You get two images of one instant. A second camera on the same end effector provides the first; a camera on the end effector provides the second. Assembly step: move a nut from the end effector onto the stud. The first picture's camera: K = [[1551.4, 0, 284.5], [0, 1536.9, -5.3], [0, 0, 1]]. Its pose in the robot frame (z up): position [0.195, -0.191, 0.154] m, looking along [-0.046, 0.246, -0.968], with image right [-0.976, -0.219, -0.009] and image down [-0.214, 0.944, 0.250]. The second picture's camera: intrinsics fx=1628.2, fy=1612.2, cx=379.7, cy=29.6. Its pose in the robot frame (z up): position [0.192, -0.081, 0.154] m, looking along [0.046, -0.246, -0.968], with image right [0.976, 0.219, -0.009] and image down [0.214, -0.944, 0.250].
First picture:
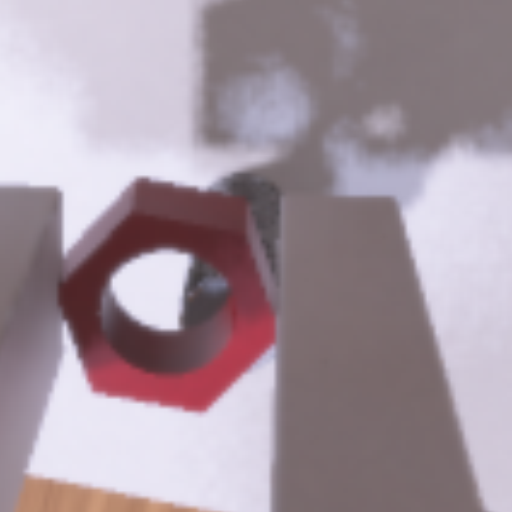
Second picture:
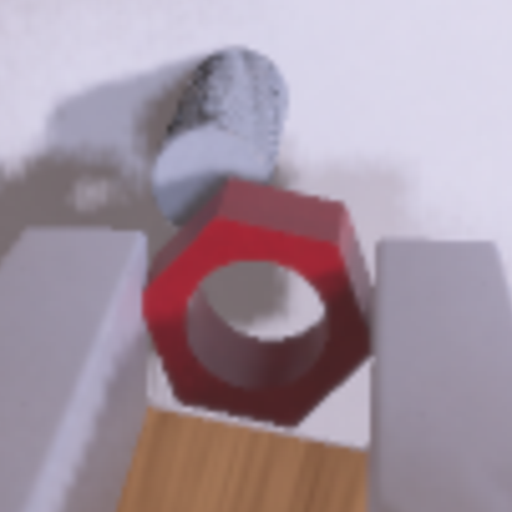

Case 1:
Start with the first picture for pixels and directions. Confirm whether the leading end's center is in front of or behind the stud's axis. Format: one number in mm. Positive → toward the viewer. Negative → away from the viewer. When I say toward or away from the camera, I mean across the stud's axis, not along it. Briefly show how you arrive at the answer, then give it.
The first picture: leading end at [172, 272], stud at [233, 326]
The second picture: leading end at [268, 278], stud at [209, 184]
Let g be the gap along the axis, d the offset away from the first picture's camera, and s the offset to the right in the first picture
s ≈ -5.9 mm
In the first picture it looks -4.1 mm out along the axis: 0.45 g + 0.89 d + 0.04 s = -4.1
In the second picture it looks 5.8 mm out along the axis: 0.36 g - 0.92 d + 0.17 s = 5.8
Solving: g = 3.4 mm, d = -6.1 mm
So: +6.1
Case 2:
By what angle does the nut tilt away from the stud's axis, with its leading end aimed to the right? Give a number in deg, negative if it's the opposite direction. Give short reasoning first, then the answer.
Leading end at [172, 272]
10 mm back along its center line: [167, 322]
If it were straight, that would be at [162, 325]
The difference has a component of 4.2 px to the right
At about 12.71 px/mm, that's 4.2 / 12.71 = 0.3 mm
Its back end leans asin(0.3 / 10) = 2° that way, so its leading end points to the left
So: -2
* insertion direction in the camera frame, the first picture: [0.01, -0.25, 0.97]
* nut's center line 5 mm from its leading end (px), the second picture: [261, 305]
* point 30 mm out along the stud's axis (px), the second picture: [156, 344]
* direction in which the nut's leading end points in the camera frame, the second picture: [0.05, -0.27, 0.96]
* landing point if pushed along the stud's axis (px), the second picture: [271, 262]
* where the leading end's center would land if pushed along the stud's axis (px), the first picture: [175, 255]
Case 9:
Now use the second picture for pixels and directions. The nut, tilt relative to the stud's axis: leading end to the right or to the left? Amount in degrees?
2 degrees right
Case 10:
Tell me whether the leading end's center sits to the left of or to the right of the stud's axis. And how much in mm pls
6.5 mm right
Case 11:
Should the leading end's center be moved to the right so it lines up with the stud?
no
